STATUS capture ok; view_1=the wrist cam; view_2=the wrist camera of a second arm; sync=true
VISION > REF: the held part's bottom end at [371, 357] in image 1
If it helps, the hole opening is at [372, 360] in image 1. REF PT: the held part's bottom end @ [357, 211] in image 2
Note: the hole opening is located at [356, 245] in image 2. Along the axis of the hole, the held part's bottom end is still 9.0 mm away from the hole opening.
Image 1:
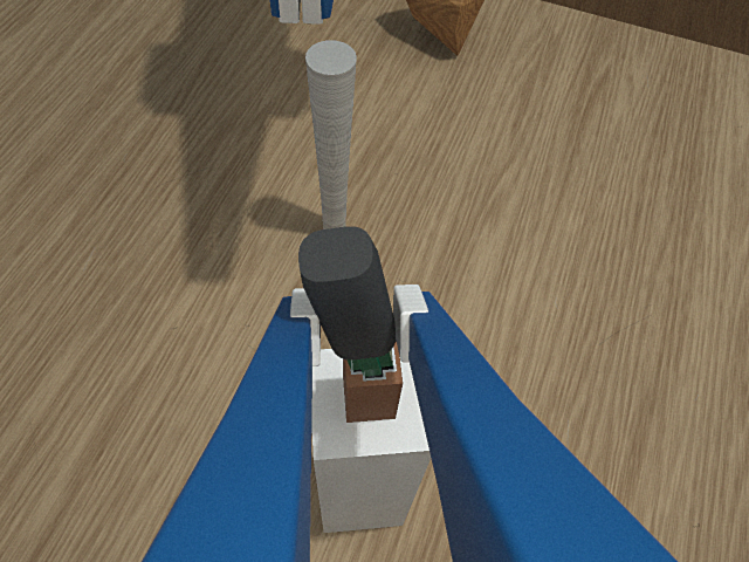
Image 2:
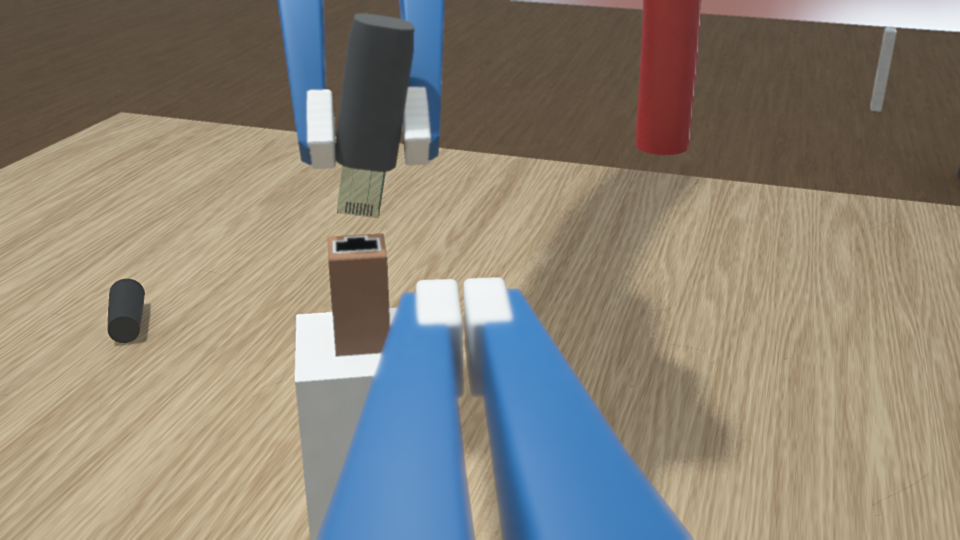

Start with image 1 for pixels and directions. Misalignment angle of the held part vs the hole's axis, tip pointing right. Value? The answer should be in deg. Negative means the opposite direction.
10
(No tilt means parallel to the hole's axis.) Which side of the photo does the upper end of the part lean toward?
The left.
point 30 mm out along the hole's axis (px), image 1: [377, 311]
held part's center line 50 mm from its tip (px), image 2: [382, 35]
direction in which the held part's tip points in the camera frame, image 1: [0.14, 0.50, 0.85]
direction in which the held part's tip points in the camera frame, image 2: [-0.18, 0.89, 0.42]
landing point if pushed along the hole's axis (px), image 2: [359, 240]
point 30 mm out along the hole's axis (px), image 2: [350, 144]
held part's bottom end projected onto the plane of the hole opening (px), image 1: [370, 370]
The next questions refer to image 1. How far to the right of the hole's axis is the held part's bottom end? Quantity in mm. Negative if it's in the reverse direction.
0
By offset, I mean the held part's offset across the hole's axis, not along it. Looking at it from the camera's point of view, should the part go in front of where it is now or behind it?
behind
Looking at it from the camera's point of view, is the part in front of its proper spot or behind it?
front
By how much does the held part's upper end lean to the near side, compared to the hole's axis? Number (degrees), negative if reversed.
1
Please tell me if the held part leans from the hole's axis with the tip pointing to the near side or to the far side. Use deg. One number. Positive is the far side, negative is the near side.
1
